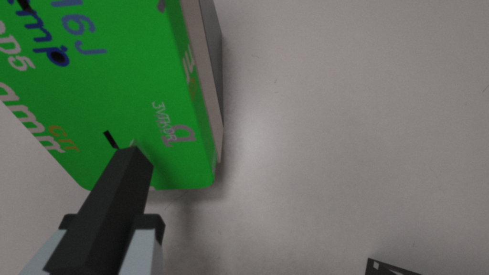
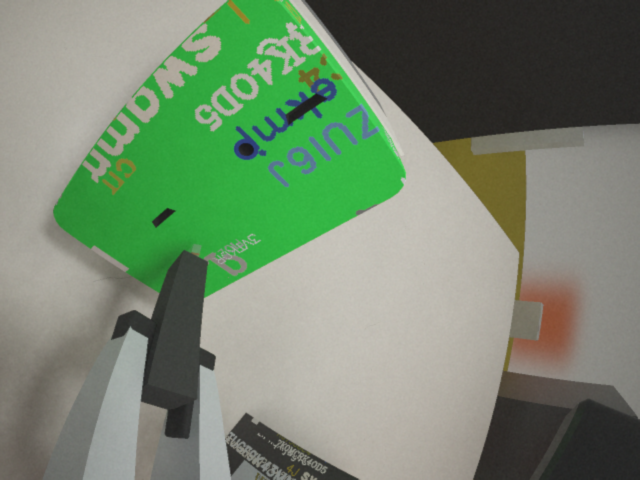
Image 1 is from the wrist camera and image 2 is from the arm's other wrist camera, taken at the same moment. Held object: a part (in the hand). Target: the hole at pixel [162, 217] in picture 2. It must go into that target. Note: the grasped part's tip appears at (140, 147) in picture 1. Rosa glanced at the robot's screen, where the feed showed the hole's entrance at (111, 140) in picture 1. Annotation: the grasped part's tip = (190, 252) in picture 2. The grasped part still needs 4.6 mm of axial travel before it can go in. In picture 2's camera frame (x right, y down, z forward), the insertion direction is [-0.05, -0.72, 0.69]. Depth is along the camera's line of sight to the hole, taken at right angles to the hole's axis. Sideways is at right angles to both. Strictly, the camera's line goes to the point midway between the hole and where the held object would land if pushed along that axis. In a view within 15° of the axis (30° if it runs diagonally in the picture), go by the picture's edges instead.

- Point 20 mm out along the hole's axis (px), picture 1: (89, 181)
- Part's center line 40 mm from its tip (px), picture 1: (98, 252)
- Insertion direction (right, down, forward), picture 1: [0.01, -0.71, 0.71]
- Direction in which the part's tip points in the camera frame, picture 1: [0.01, -0.71, 0.71]
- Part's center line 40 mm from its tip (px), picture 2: (164, 372)
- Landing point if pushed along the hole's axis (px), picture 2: (193, 241)
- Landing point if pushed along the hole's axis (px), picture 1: (143, 139)
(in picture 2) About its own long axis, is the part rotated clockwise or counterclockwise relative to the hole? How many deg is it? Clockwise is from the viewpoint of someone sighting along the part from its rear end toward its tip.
Counterclockwise, 11°
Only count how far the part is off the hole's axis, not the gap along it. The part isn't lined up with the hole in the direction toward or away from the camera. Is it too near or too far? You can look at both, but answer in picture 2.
Too far
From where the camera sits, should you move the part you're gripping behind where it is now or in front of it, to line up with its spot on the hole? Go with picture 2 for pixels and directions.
In front
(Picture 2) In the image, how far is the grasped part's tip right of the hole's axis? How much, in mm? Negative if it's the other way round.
12
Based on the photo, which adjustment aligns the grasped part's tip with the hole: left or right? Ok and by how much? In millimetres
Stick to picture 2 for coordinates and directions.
Left, 12 mm
